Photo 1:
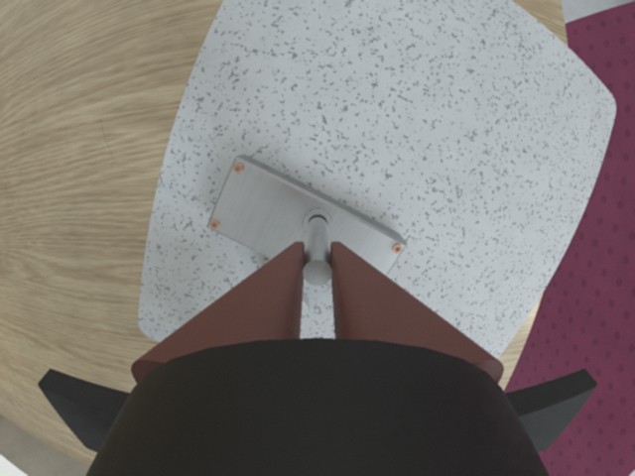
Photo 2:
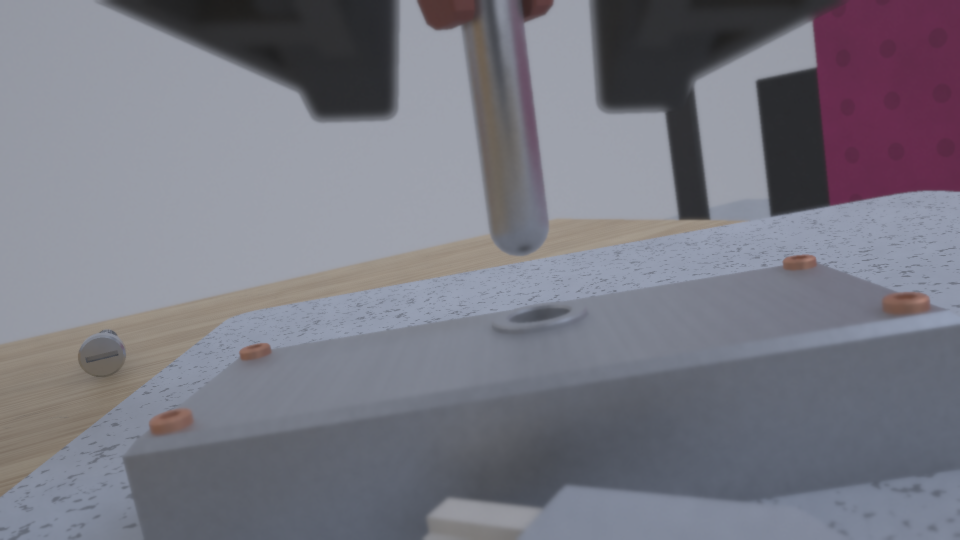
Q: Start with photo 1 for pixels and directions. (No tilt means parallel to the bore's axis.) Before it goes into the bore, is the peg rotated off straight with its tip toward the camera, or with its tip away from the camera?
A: It's rotated with its tip toward the camera.
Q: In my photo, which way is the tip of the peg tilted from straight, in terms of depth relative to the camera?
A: Toward the camera
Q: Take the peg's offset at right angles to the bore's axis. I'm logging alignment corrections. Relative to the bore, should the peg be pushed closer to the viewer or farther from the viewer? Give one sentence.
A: It should be pushed farther from the viewer.
